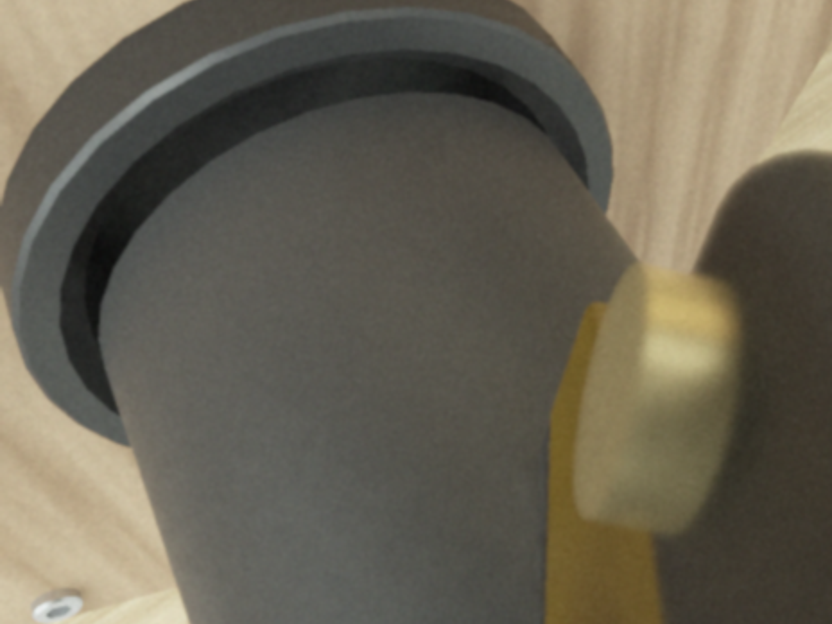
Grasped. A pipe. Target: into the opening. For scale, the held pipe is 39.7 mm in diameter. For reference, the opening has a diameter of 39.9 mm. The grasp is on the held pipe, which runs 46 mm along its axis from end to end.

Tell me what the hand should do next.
It's lined up and straight, so push it straight in.
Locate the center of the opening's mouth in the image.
[356, 281]
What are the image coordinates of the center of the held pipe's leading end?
[364, 296]
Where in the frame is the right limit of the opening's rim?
[567, 179]
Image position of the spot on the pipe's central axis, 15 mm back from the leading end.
[439, 439]
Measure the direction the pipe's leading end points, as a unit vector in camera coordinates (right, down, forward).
[-0.48, -0.75, 0.46]
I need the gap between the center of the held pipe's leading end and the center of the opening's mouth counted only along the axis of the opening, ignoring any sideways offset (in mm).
1.7
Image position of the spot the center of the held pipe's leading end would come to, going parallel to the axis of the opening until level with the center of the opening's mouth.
[356, 281]
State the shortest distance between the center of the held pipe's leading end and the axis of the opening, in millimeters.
0.0
